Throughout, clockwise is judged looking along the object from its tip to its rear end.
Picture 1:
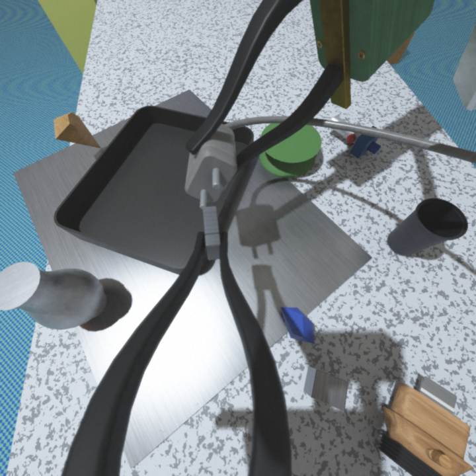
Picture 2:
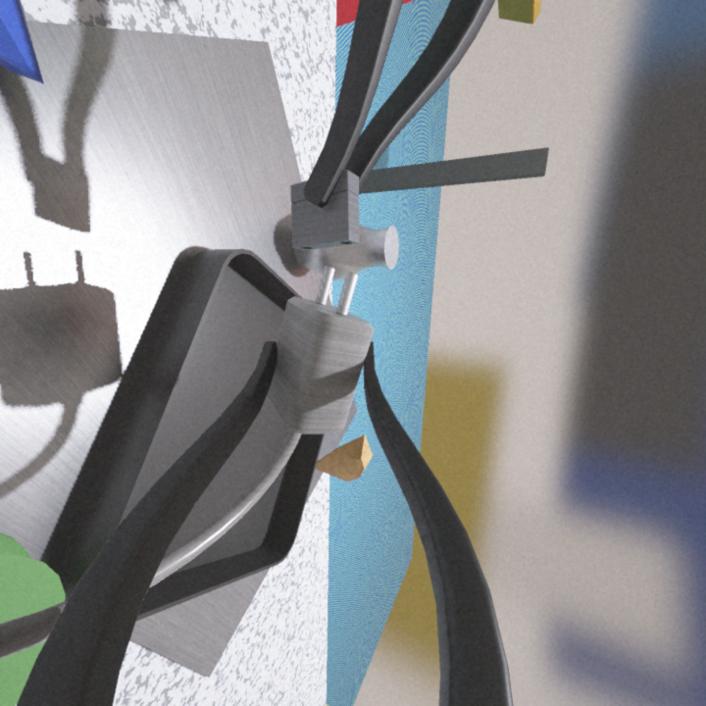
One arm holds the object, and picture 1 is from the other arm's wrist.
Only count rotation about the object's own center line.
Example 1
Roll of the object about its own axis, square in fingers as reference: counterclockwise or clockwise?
Counterclockwise
